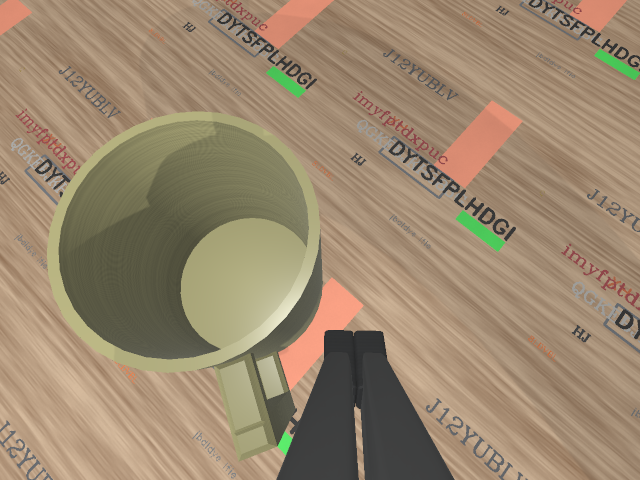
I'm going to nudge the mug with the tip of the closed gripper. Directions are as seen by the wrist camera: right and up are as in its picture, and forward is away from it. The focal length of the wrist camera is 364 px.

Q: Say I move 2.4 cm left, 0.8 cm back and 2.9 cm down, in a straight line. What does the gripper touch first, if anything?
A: The mug

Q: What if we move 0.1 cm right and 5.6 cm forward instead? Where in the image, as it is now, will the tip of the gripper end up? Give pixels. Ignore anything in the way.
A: (345, 311)
